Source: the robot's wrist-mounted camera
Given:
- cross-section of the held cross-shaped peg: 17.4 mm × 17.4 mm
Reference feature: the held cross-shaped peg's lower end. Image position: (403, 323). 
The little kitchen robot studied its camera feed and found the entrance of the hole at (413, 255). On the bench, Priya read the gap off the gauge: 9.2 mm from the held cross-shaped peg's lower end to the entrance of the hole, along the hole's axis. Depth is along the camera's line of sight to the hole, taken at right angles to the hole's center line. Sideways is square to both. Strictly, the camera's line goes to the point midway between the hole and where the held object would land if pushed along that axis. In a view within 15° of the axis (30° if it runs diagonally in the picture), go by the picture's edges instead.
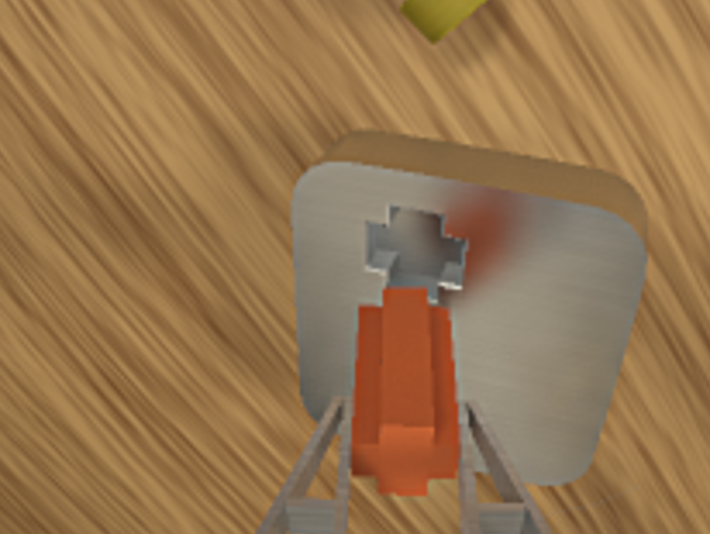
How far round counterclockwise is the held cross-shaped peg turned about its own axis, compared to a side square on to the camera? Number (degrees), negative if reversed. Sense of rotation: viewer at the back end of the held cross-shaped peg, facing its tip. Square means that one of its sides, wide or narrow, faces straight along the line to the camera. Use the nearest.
-3
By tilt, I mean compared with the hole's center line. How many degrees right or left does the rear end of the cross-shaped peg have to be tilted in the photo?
17° left.
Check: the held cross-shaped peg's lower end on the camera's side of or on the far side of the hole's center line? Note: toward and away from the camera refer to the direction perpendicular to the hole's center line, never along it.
far side
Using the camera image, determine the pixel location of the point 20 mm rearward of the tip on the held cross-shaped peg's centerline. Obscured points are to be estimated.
(404, 395)
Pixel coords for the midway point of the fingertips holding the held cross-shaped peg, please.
(404, 407)
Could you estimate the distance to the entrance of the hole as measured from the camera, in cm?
15.2 cm
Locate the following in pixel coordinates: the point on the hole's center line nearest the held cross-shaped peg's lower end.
(399, 280)
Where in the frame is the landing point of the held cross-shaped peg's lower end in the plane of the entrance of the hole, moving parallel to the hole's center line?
(416, 297)
